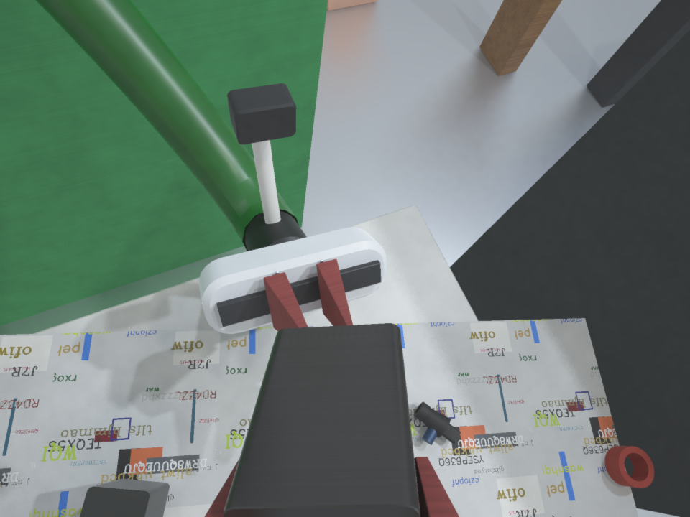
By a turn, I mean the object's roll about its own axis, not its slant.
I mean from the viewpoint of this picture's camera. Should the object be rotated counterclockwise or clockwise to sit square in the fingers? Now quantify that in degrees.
clockwise, 6°
